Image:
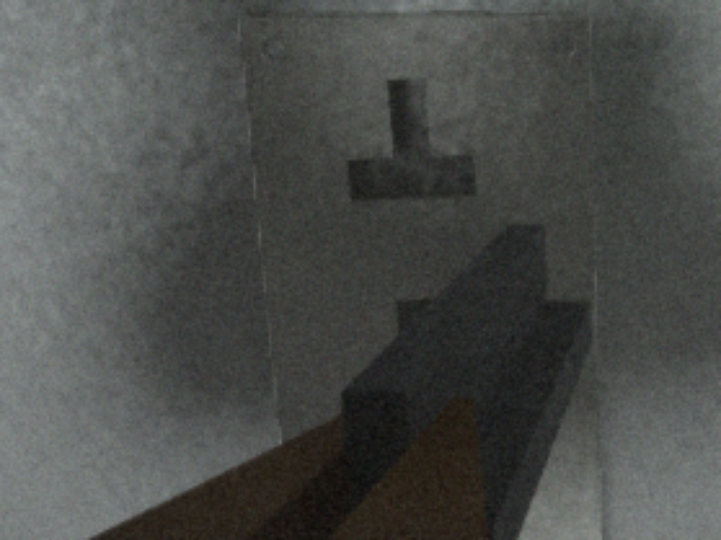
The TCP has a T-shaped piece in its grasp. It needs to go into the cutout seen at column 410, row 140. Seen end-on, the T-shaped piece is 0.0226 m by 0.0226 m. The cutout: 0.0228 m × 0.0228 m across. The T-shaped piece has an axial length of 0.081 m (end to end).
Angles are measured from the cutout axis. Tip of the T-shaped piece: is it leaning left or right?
Right.

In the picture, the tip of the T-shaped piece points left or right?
right

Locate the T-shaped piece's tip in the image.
(528, 284)

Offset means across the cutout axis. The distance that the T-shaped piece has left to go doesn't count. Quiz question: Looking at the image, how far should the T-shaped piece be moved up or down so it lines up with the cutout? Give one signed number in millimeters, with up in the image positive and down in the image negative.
+25.6 mm

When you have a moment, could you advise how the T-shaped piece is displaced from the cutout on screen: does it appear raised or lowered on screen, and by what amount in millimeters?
Lowered, 25.6 mm

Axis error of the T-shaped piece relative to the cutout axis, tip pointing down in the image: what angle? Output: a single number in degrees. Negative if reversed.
3

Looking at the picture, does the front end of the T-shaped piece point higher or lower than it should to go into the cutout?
lower

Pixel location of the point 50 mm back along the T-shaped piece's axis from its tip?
(458, 384)

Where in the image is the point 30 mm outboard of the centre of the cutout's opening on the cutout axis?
(406, 173)

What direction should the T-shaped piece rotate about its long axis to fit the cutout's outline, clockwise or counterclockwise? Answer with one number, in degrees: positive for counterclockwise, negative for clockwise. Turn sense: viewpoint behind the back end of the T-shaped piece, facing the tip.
0

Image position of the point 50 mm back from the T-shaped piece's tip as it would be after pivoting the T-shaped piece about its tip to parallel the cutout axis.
(562, 397)

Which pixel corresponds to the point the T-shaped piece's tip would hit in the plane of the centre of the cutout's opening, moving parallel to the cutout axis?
(523, 264)

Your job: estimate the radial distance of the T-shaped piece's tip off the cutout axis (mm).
32.1 mm
